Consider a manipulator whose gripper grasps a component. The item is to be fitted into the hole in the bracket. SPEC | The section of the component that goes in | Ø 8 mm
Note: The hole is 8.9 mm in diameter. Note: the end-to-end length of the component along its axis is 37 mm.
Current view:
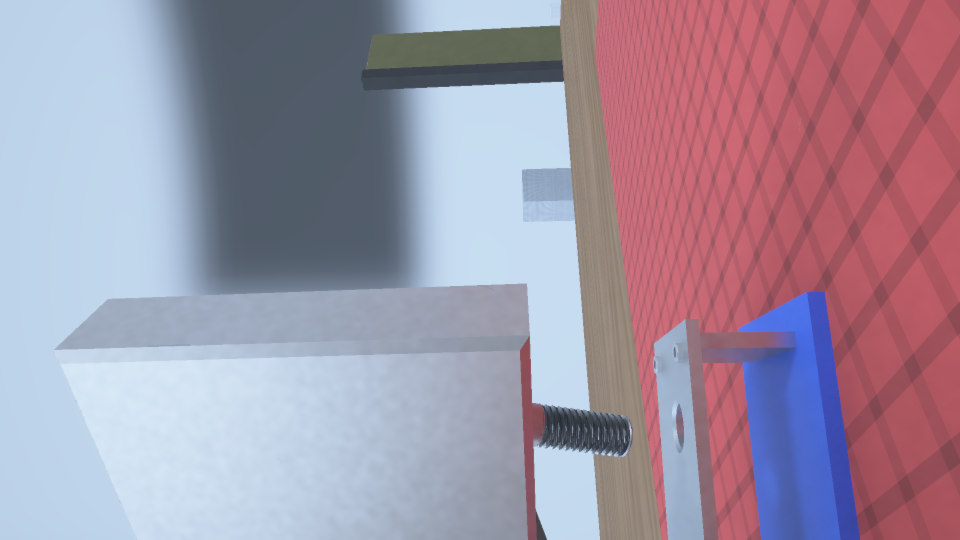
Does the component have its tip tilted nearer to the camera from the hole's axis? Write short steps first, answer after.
If it were straight, the component would be seen about 82° from end-on
It's seen about 64° from end-on
Its rear end leans 82 - 64 = 18° nearer to the camera, so its tip points further from the camera
Answer: No
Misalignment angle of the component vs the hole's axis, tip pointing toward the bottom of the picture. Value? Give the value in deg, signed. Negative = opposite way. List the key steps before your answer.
Tip at (624, 436)
10 mm back along its center line: (574, 429)
If it were straight, that would be at (570, 436)
The difference has a component of 6.4 px toward the top of the picture
At about 5.5 px/mm, that's 6.4 / 5.5 = 1.2 mm
Its rear end leans asin(1.2 / 10) = 7° that way, so its tip points toward the bottom of the picture
Answer: 7
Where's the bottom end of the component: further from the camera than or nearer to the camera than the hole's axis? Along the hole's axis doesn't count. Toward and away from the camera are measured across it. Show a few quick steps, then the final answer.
Tip at (624, 436), hole at (677, 426)
Gap along the axis ≈ 11.6 mm
Pushed straight in, it lands at (686, 436)
Its miss has a component of 8.2 px nearer to the camera
Scale that way ≈ 1.17 px/mm
Offset = 8.2 / 1.17 = 7.0 mm
Answer: Nearer
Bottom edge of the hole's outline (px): (679, 449)
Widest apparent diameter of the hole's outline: 46 px
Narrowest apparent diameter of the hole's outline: 10 px
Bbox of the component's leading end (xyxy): [614, 415, 633, 457]
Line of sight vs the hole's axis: 78 degrees
